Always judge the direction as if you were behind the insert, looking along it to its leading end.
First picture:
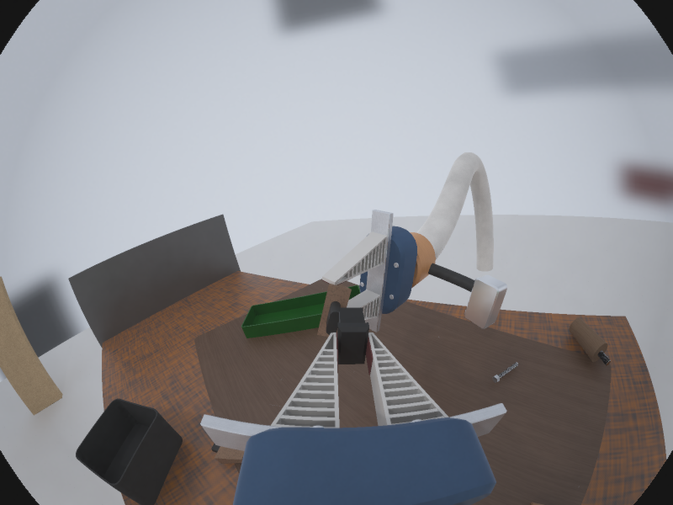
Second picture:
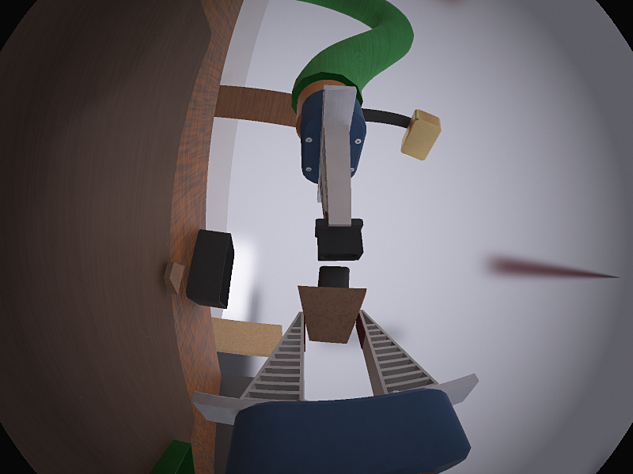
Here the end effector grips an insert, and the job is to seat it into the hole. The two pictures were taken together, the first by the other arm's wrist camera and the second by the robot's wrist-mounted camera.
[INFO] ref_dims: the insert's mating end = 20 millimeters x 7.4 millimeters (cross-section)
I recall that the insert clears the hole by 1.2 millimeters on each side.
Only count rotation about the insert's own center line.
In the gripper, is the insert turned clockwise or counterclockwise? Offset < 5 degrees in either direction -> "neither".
Counterclockwise

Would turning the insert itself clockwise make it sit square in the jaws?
Yes
